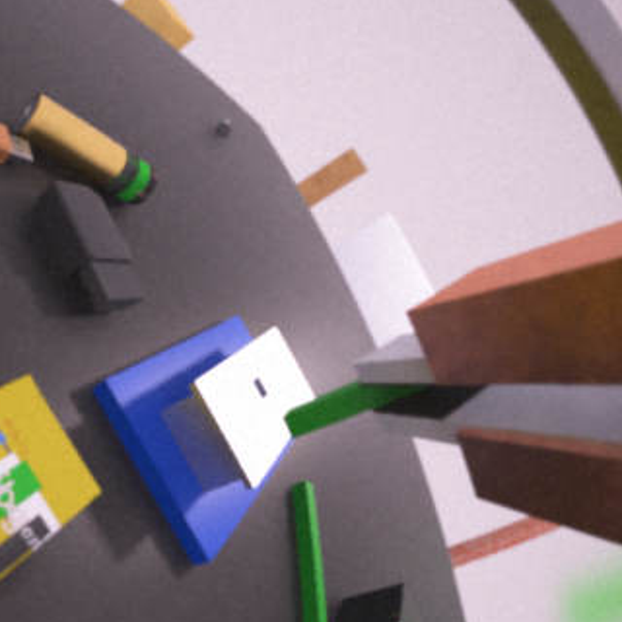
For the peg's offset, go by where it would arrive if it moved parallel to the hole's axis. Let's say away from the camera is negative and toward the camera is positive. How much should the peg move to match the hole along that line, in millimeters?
-35.4 mm
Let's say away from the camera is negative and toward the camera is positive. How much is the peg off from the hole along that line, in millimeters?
+35.4 mm
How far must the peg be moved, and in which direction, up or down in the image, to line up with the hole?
15.5 mm up
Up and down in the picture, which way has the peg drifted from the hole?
Down
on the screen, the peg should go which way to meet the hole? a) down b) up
b
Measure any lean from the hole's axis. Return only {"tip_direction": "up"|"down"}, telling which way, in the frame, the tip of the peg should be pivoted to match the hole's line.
{"tip_direction": "down"}
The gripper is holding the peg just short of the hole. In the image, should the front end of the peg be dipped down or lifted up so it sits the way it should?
down
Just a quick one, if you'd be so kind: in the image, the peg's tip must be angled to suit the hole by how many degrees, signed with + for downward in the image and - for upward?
+3°
